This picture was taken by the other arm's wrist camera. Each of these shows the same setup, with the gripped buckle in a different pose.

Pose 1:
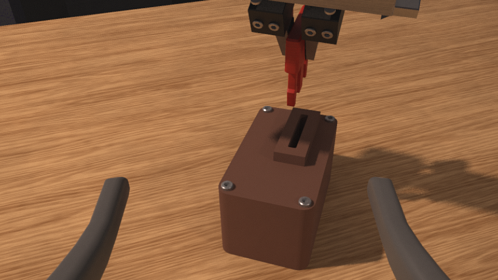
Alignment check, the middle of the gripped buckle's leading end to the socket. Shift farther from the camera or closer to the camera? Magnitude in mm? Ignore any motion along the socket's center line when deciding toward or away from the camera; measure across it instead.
farther, 2.1 mm

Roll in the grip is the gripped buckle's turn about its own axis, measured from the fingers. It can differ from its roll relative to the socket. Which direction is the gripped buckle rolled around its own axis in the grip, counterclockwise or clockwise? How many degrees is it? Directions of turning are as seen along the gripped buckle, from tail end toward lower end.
0 deg

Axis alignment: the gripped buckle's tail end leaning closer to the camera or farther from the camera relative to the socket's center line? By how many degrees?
closer, 6 deg

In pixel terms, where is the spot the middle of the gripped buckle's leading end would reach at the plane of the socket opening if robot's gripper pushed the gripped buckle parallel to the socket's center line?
(294, 131)

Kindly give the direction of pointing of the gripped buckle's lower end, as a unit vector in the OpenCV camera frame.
[0.02, 0.74, 0.67]

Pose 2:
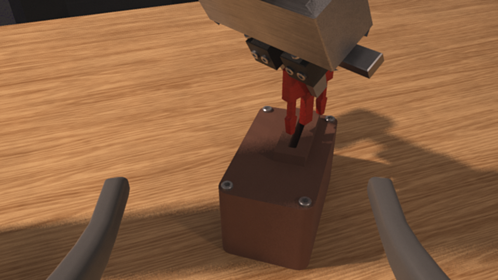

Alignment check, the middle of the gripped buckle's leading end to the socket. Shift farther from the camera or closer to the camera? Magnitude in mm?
farther, 0.6 mm

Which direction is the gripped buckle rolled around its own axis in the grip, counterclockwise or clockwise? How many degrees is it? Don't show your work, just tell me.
counterclockwise, 3 deg

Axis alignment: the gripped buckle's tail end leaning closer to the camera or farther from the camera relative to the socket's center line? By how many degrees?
0 deg

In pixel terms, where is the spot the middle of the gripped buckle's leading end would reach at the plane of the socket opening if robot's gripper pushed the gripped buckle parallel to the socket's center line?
(304, 131)

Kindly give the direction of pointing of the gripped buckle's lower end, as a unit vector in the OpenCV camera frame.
[0.01, 0.81, 0.59]

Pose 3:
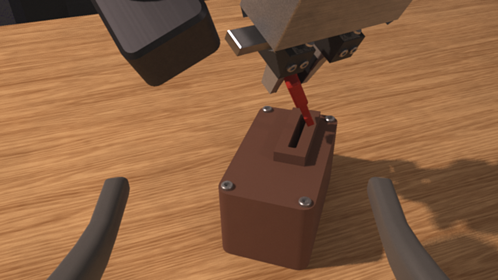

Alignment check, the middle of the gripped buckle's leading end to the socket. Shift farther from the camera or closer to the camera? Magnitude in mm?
closer, 10.0 mm

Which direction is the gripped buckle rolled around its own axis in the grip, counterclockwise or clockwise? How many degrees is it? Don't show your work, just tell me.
clockwise, 27 deg

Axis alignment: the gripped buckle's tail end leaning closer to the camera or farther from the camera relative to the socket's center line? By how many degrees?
closer, 22 deg

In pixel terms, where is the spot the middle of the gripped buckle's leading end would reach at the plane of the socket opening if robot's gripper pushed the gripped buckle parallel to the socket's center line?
(302, 121)

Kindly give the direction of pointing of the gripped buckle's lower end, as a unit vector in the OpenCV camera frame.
[0.35, 0.53, 0.77]

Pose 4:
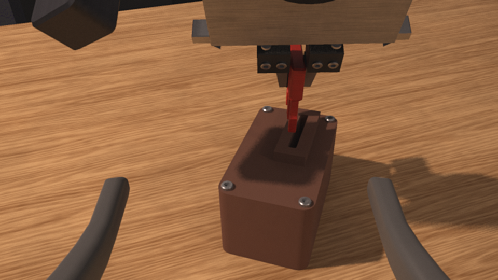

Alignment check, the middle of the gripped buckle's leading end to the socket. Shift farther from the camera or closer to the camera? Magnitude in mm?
closer, 1.0 mm

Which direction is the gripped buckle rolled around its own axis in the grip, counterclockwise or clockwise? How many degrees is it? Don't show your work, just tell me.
0 deg

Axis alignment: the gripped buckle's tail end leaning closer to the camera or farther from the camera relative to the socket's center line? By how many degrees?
0 deg

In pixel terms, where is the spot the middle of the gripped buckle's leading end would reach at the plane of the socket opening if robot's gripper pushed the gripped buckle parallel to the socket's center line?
(289, 128)

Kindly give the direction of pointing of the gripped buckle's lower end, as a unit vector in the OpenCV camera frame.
[-0.02, 0.80, 0.60]

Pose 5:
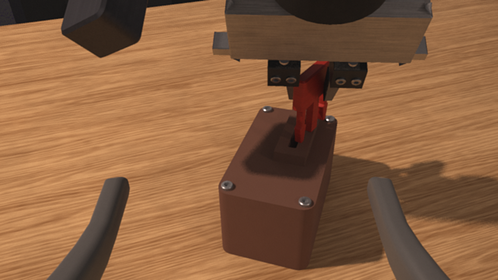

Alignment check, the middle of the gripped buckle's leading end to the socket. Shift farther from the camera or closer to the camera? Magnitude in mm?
closer, 2.2 mm

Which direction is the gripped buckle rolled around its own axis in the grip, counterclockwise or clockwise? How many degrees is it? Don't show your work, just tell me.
clockwise, 30 deg

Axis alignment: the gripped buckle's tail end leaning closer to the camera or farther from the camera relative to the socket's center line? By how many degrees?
0 deg

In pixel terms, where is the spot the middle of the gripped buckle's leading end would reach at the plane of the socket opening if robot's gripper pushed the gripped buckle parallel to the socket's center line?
(310, 129)

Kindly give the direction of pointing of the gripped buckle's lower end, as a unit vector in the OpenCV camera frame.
[0.01, 0.81, 0.59]

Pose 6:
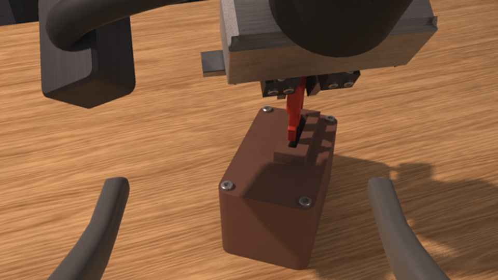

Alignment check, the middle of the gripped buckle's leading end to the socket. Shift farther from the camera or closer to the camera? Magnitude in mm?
closer, 1.6 mm

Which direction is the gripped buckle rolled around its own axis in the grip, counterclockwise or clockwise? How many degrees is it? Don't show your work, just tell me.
clockwise, 23 deg

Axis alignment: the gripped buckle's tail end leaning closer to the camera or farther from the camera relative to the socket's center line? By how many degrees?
closer, 9 deg

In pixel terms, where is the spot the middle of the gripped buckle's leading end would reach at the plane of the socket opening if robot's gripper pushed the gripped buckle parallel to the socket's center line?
(295, 128)

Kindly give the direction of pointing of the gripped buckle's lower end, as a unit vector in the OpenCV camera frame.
[0.02, 0.71, 0.71]

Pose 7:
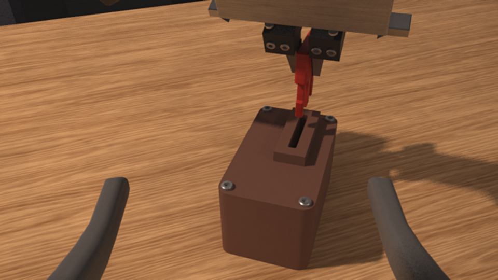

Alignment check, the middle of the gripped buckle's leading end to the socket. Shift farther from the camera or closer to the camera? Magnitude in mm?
closer, 17.7 mm

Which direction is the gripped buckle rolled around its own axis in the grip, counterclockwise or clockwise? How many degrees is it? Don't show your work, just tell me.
0 deg

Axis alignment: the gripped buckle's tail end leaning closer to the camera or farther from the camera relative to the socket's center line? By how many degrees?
farther, 3 deg

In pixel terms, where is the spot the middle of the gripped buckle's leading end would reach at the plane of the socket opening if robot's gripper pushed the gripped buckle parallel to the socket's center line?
(303, 115)

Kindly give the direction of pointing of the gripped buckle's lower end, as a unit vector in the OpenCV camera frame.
[-0.01, 0.83, 0.55]

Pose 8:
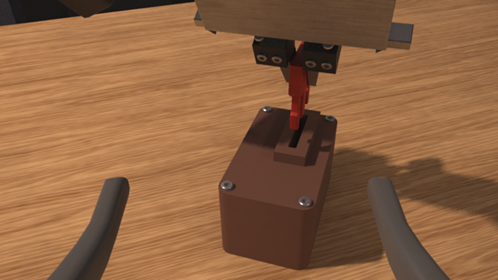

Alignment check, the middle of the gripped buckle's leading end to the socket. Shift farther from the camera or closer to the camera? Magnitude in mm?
0.0 mm

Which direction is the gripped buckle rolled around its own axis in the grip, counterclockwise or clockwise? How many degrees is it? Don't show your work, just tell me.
0 deg

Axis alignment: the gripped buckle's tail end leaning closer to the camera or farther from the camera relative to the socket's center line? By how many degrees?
0 deg

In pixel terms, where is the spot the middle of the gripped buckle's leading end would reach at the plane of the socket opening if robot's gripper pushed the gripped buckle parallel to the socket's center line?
(298, 130)

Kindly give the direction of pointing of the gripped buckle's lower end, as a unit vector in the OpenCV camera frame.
[0.01, 0.81, 0.59]
